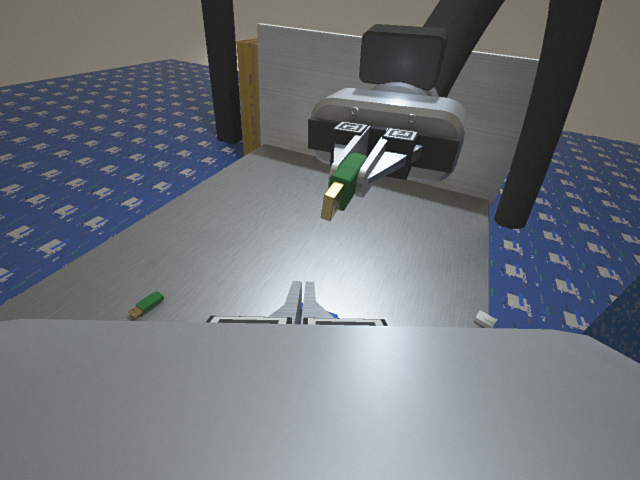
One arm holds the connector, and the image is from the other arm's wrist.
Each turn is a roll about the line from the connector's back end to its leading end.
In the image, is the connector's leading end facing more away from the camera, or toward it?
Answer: Toward
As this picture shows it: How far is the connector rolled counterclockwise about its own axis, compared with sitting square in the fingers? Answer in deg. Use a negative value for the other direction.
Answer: -6.7
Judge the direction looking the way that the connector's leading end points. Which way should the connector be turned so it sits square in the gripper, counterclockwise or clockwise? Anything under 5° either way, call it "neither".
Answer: Clockwise
